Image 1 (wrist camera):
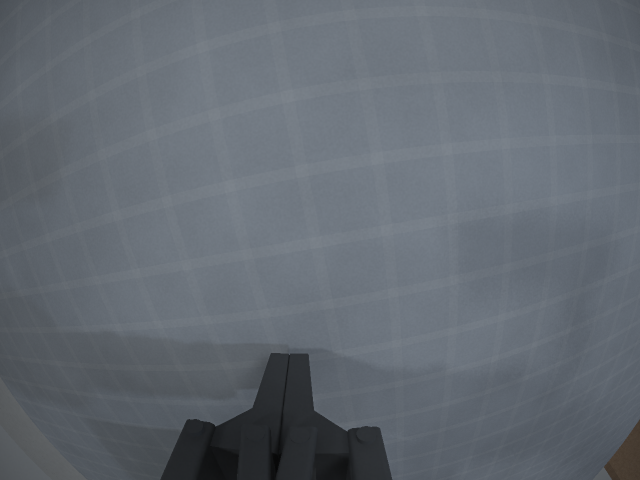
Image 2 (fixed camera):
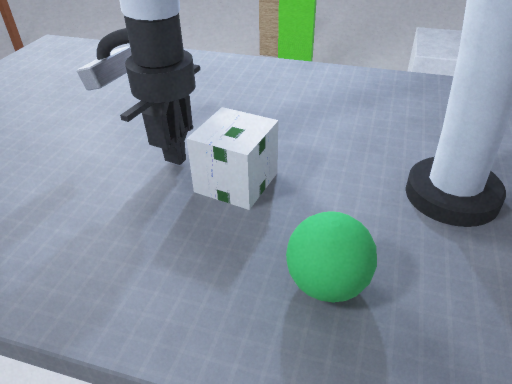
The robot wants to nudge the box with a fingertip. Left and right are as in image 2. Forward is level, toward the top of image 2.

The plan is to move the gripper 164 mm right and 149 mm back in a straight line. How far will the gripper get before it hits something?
About 33 mm
